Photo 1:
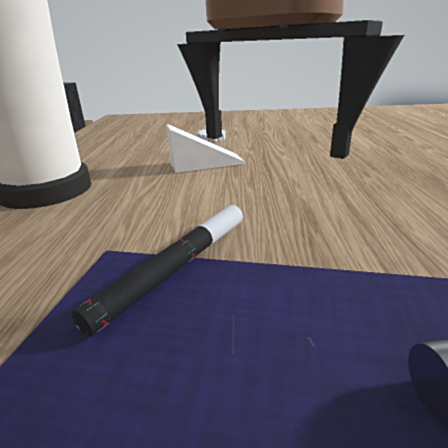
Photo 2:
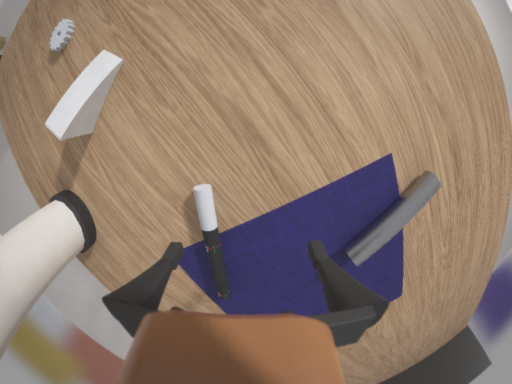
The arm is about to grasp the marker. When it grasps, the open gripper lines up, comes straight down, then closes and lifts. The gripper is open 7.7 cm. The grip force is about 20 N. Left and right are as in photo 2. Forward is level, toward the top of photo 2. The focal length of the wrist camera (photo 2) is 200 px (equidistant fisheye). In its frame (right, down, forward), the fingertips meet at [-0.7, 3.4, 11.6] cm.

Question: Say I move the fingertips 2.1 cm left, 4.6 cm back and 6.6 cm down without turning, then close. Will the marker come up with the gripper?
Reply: Yes
